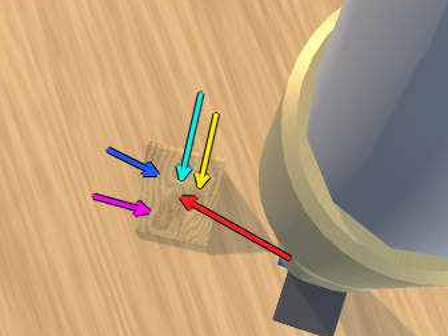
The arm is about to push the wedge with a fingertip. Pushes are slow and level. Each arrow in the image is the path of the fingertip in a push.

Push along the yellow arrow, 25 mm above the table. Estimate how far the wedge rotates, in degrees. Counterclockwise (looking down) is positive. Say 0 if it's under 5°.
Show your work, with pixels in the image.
The push goes from (216, 114) to (199, 185).
In the image, it goes mostly down.
The center of mass is at (181, 186). Projected to the push's height, it's at (180, 181).
The push's line passes right of the center of mass.
Pushing down, right of the center of mass, turns it clockwise.
Answer: -32
